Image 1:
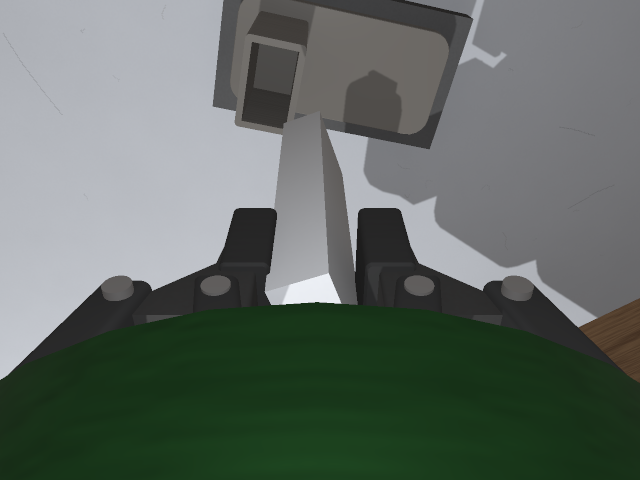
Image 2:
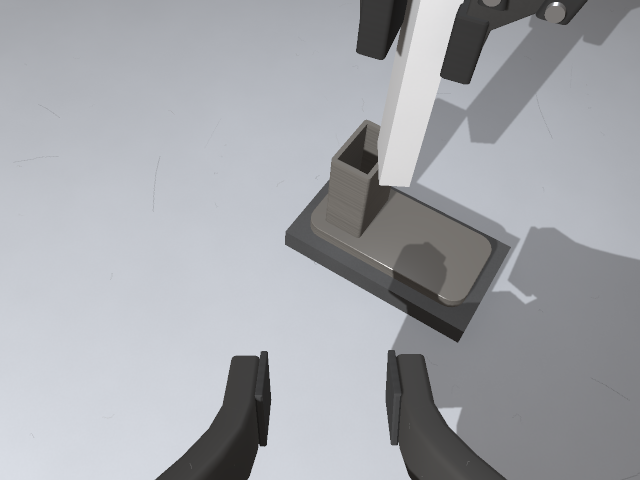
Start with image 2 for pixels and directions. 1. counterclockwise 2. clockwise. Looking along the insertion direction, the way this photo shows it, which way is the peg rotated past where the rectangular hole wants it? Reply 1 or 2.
1
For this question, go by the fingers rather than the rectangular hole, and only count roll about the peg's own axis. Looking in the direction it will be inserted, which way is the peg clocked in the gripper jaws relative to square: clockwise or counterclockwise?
Counterclockwise
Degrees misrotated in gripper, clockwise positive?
-19°
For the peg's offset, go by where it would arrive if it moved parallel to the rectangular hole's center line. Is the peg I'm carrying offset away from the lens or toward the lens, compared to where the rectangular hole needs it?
It's offset toward the lens.
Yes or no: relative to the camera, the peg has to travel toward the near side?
No
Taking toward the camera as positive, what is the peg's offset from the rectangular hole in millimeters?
17 mm
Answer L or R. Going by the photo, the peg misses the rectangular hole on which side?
R
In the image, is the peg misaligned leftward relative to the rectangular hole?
No
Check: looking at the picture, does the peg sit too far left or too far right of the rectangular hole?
Too far right
